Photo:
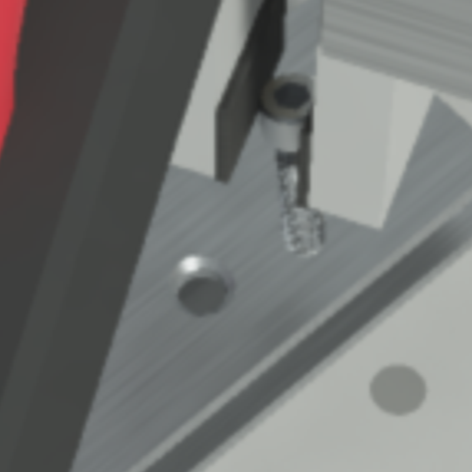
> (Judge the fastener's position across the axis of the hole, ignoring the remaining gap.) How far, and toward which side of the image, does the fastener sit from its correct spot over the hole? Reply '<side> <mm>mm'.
right 12mm
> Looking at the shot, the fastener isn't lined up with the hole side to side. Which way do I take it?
Left
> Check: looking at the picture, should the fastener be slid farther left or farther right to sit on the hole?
Farther left
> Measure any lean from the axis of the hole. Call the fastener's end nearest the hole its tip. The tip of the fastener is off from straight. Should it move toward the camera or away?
away
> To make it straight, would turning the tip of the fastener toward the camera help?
No
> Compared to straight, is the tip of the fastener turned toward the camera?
Yes
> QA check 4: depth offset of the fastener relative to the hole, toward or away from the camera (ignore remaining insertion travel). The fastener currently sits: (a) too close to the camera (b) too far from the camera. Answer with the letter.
b
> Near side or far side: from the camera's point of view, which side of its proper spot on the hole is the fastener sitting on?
Far side
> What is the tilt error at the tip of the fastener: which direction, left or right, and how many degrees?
Right, 4.5°
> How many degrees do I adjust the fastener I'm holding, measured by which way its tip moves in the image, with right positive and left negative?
-4.5°
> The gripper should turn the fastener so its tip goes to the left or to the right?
So the tip goes to the left.
